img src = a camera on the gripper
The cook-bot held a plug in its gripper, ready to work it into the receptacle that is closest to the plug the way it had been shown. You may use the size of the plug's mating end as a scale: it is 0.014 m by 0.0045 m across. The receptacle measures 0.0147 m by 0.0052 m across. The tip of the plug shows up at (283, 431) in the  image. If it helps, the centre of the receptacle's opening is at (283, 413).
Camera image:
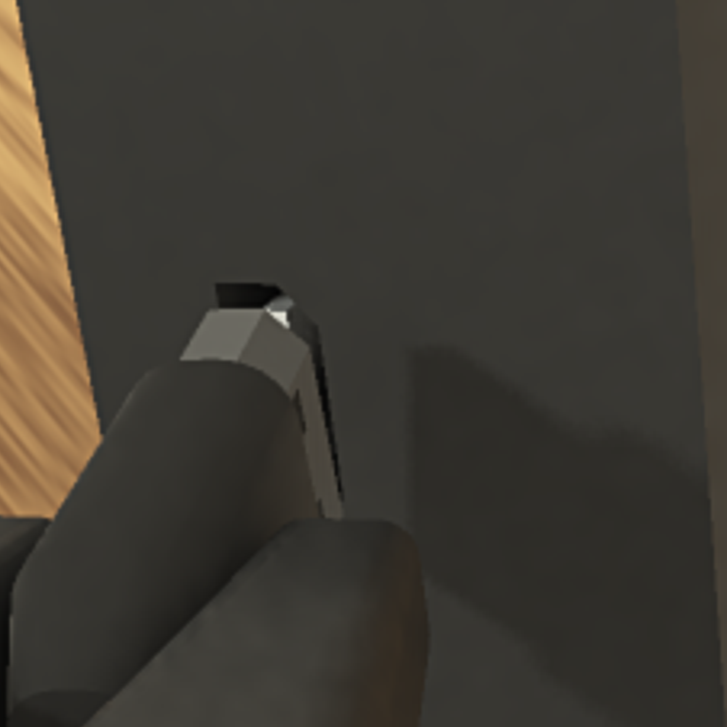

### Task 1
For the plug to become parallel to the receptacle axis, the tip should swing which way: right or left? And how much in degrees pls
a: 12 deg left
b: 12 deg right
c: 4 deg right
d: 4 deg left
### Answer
c
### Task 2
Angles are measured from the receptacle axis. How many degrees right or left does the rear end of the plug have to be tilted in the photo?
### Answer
4° left.
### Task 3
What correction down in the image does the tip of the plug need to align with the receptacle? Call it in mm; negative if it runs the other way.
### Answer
2
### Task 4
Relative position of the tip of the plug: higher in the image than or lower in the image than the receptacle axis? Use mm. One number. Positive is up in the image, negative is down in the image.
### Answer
2
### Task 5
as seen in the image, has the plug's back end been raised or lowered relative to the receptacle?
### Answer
it's been lowered.
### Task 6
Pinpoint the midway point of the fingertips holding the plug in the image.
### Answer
(192, 584)
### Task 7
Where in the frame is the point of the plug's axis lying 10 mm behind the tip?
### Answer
(237, 527)
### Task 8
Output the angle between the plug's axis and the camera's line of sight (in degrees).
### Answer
31
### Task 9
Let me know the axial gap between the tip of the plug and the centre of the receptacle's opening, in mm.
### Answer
7
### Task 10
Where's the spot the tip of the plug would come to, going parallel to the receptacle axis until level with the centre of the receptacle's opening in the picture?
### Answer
(327, 385)
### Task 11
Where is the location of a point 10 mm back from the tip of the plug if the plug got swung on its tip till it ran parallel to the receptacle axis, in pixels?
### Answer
(215, 501)
